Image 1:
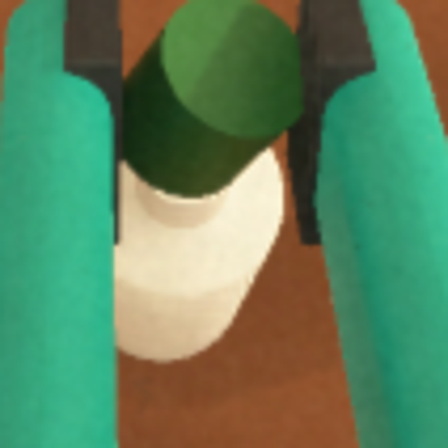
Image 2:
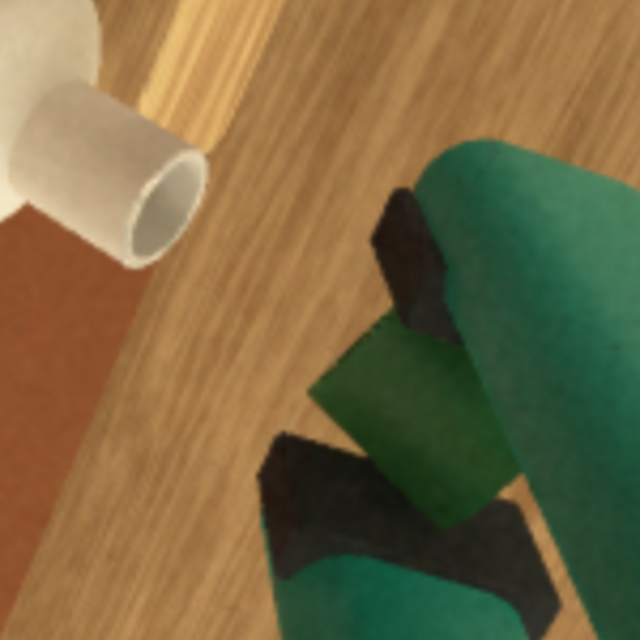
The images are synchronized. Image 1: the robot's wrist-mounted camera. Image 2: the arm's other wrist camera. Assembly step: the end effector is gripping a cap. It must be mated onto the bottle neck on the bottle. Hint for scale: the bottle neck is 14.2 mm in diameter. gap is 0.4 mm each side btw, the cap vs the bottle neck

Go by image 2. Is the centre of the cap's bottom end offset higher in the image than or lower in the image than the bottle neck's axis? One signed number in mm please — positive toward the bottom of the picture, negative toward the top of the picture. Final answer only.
-1.1

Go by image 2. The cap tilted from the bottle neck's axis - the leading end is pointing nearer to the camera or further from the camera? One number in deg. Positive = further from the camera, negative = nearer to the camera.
-17

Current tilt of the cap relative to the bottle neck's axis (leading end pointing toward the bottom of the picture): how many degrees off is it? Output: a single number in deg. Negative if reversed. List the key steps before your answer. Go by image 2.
Leading end at (375, 324)
10 mm back along its center line: (450, 400)
If it were straight, that would be at (465, 379)
The difference has a component of 25.8 px toward the bottom of the picture
At about 10.81 px/mm, that's 25.8 / 10.81 = 2.4 mm
Its back end leans asin(2.4 / 10) = 14° that way, so its leading end points toward the top of the picture
Answer: -14

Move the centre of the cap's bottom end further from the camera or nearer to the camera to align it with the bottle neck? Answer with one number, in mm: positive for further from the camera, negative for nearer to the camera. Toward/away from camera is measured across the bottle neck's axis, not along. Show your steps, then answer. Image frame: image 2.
Image 2: leading end at (375, 324), bottle neck at (166, 209)
Image 1: leading end at (178, 129), bottle neck at (188, 155)
Let g be the gap along the axis, d the offset away from image 2's camera, and s the offset downward in image 2
s ≈ -1.1 mm
In image 2 it looks 22.5 mm out along the axis: 0.91 g + 0.41 d = 22.5
In image 1 it looks 2.9 mm out along the axis: 0.26 g + 0.95 d - 0.15 s = 2.9
Solving: g = 26.7 mm, d = -4.4 mm
Answer: 4.4
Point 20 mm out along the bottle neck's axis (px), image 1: (196, 116)
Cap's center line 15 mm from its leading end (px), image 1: (226, 76)
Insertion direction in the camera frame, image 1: [0.01, 0.32, 0.95]
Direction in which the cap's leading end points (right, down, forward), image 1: [-0.32, 0.46, 0.83]
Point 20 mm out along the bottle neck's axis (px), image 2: (323, 306)
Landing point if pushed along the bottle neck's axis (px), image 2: (157, 191)
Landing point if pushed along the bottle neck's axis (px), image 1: (169, 181)

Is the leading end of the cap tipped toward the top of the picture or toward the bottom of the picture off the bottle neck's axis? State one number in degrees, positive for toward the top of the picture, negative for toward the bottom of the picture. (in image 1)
-10

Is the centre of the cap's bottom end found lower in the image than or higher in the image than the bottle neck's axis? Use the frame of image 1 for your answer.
Lower

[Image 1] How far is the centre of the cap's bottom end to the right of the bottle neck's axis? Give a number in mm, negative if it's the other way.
-2.7

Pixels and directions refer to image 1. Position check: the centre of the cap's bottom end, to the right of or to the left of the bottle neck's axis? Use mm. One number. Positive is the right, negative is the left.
-2.7
